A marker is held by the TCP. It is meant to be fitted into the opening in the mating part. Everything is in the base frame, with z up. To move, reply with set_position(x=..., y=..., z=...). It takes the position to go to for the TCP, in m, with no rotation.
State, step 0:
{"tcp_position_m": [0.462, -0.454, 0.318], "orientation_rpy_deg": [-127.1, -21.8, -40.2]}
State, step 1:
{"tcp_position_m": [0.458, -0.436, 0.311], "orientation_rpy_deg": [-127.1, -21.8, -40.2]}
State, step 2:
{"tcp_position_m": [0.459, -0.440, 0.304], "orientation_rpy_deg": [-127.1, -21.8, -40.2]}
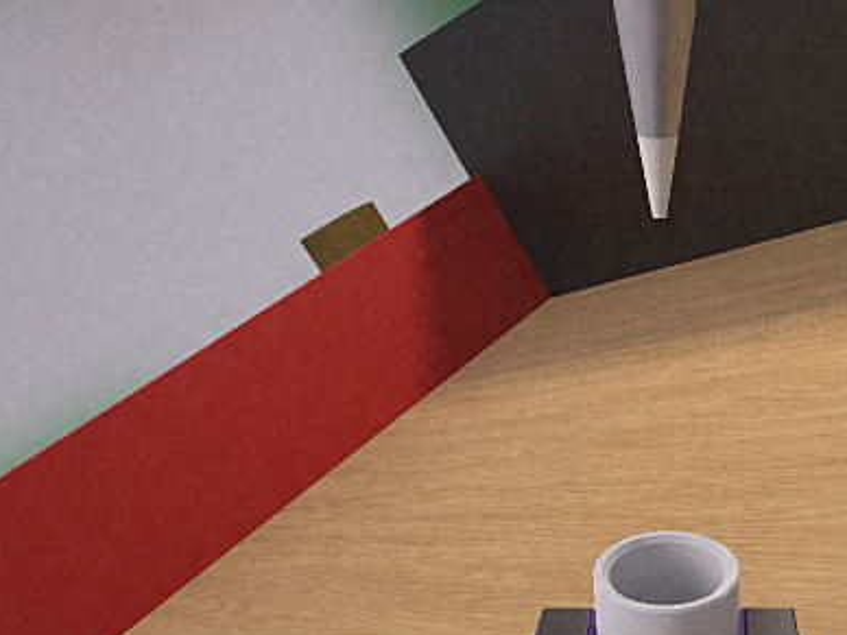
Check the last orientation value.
[-127.1, -21.8, -40.2]

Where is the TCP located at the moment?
[0.459, -0.440, 0.304]

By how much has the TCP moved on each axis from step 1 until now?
[0.001, -0.004, -0.007]
